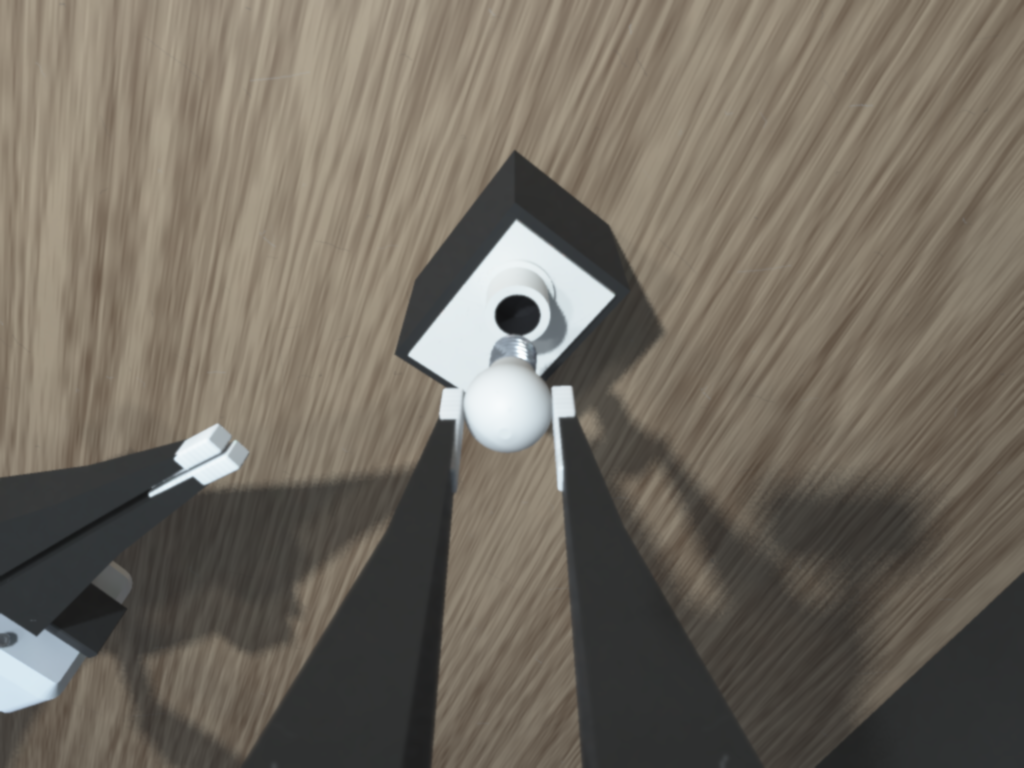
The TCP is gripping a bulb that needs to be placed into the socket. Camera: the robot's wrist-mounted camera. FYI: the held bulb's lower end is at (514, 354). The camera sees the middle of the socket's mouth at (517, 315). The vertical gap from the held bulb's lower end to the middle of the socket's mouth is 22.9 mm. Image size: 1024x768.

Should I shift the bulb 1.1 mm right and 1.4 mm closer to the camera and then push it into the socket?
No. Tilt the bulb's back end 3° right, pivoting on its leading end. Then make that move, and push it straight in.

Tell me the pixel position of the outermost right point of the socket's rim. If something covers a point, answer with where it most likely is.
(540, 315)

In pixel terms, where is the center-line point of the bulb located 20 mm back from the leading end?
(510, 389)

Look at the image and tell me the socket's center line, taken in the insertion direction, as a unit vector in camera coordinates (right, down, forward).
[0.00, -0.54, 0.84]

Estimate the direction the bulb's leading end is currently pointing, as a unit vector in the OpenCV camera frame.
[0.05, -0.53, 0.84]

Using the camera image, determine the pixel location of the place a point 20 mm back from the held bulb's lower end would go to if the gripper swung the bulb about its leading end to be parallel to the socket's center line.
(514, 389)
